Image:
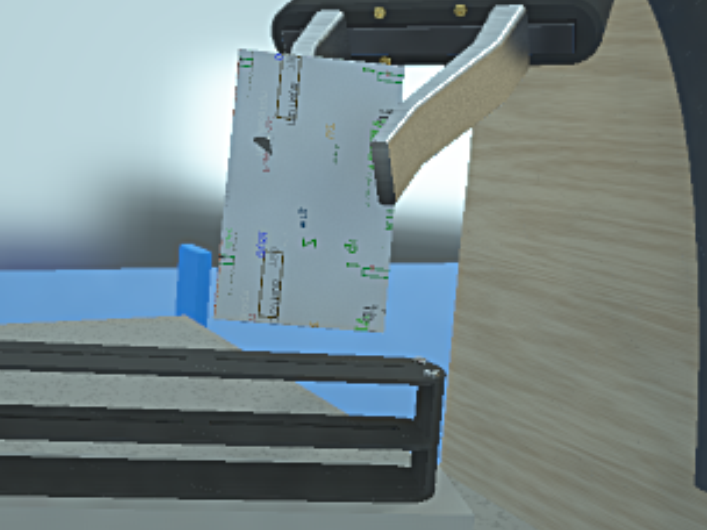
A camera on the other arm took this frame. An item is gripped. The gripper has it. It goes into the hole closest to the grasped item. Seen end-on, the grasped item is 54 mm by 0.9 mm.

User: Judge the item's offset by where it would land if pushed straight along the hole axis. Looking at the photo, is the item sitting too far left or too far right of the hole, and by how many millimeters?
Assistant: Too far left, 4 mm

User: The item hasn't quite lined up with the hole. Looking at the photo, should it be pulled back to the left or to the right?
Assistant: It should be pulled back to the right.

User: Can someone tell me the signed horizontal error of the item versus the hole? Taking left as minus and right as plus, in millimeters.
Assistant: -4 mm

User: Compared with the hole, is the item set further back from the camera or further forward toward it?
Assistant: Further back

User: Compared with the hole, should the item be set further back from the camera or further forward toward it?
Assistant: Further forward

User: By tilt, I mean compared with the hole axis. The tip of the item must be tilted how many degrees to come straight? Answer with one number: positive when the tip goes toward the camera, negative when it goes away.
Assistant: -9°

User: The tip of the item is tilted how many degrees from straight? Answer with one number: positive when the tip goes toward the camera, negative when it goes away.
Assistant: +9°
